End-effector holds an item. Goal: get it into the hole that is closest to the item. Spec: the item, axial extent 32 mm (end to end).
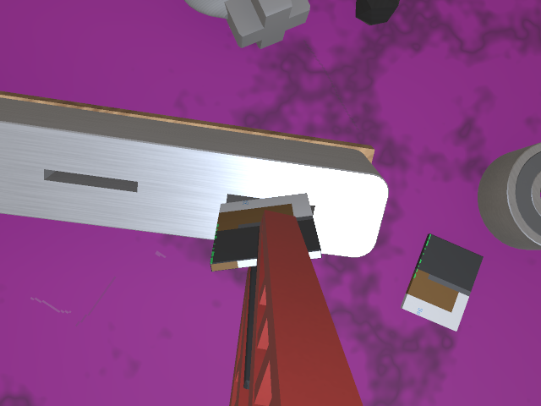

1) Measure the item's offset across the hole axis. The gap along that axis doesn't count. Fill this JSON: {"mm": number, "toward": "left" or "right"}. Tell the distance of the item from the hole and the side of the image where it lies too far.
{"mm": 1.8, "toward": "left"}
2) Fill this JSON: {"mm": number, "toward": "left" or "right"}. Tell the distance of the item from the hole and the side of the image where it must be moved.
{"mm": 1.8, "toward": "right"}
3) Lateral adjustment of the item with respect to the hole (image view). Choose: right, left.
Right
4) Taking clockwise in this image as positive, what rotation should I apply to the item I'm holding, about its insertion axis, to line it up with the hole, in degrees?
+16.3°
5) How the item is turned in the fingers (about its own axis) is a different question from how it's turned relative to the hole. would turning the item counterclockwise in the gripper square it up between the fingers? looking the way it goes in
no
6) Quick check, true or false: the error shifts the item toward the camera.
True
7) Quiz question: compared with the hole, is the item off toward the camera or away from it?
Toward it
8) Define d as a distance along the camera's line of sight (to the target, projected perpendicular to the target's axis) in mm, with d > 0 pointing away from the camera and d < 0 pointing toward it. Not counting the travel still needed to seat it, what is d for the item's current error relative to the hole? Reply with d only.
-1.9
